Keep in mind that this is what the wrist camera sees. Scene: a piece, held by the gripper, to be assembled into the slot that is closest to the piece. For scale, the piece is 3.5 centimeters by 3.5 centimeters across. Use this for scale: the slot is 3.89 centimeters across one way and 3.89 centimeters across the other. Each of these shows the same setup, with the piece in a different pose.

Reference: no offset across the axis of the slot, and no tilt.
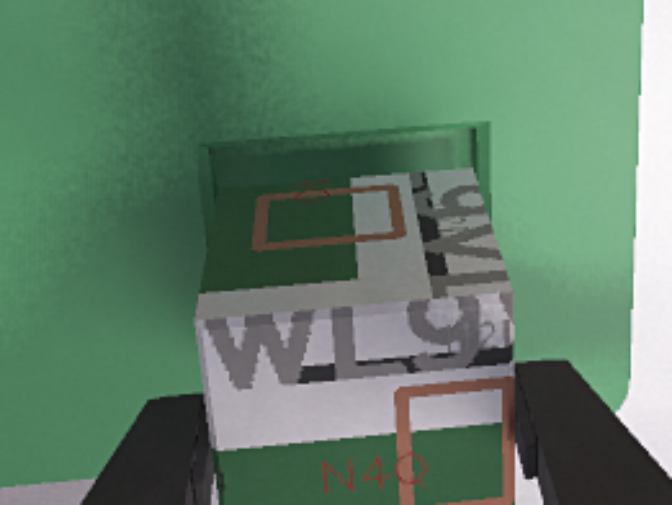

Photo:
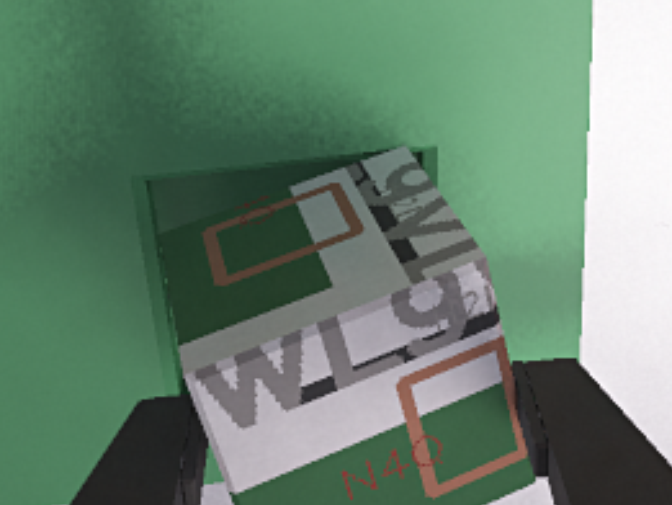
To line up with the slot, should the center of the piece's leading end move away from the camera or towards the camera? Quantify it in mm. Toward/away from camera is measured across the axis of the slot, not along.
away, 2 mm

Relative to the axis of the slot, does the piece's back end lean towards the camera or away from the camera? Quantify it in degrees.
towards, 3°

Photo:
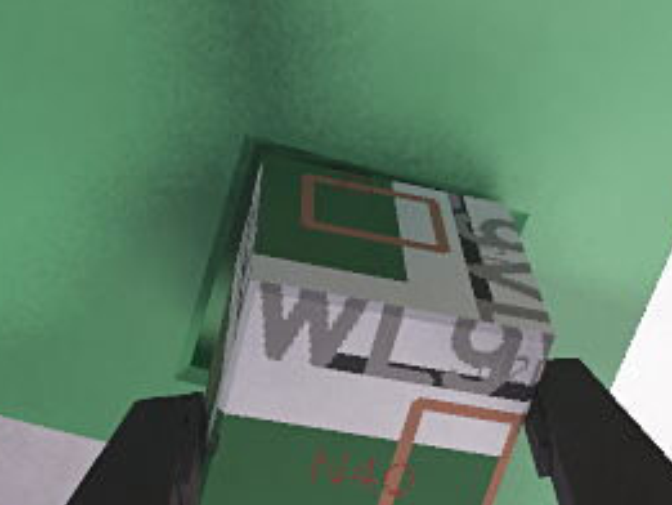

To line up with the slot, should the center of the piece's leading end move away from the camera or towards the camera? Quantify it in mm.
away, 5 mm

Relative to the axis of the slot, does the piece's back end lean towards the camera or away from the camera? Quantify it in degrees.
away, 1°

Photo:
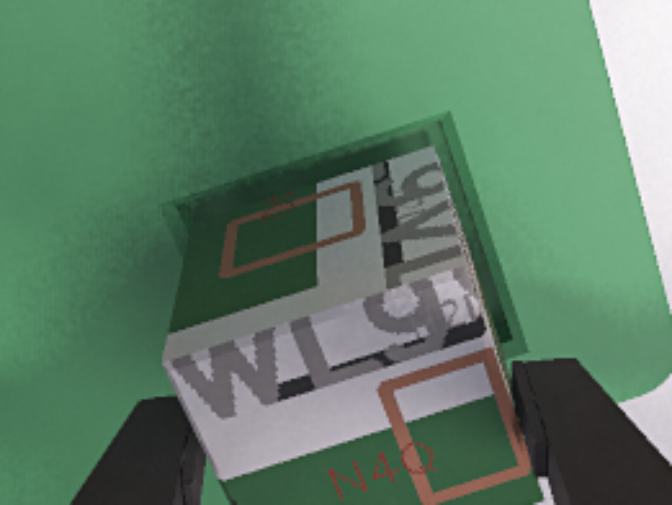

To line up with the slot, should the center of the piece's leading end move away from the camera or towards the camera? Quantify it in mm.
0 mm

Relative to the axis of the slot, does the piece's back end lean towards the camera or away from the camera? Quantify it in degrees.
0°

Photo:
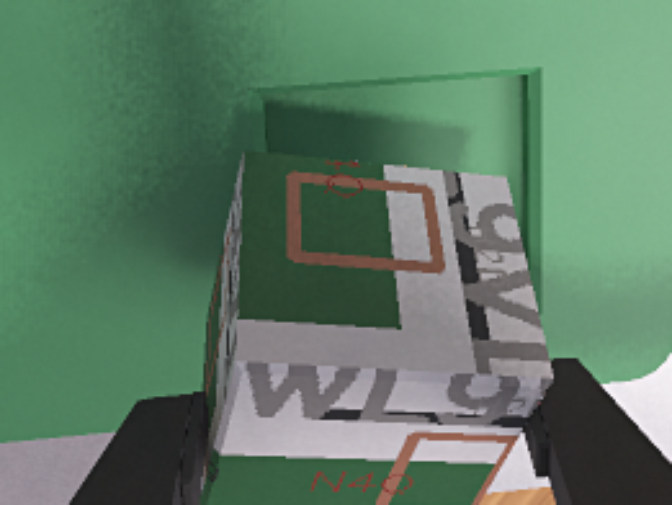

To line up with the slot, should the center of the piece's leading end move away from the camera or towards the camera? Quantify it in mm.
away, 1 mm

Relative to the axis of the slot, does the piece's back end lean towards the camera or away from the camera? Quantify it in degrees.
away, 20°

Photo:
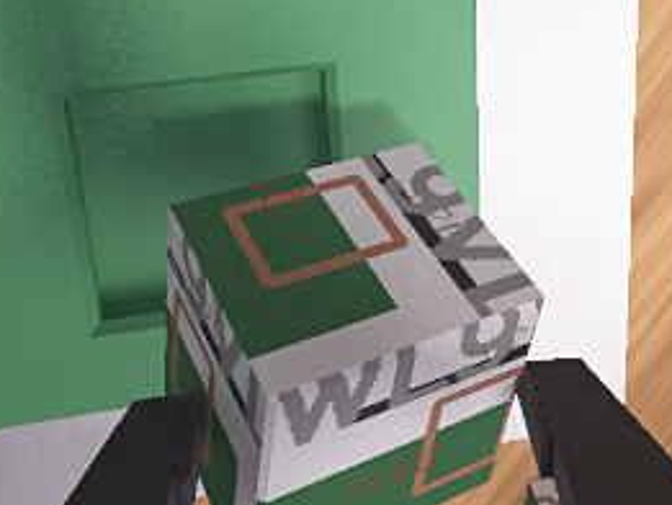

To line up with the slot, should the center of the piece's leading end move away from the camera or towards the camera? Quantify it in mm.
0 mm

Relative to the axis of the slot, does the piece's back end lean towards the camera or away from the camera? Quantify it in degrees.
away, 17°

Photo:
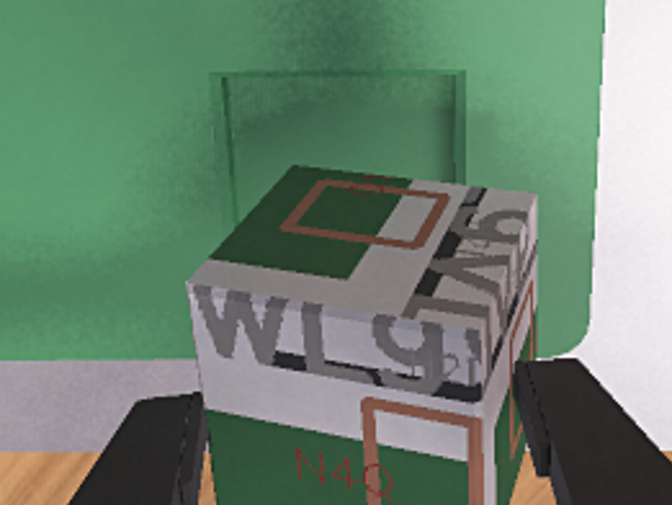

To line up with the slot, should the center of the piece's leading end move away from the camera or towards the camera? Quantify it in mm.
away, 1 mm

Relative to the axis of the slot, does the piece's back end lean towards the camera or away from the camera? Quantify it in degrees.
away, 2°

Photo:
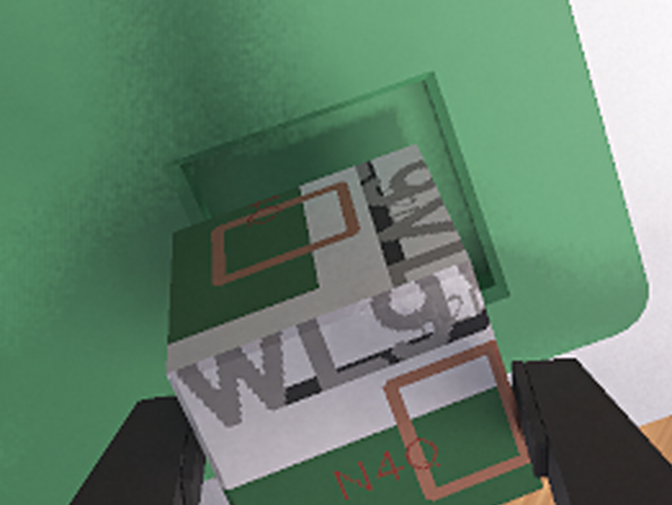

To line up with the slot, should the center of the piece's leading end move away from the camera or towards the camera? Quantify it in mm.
towards, 1 mm
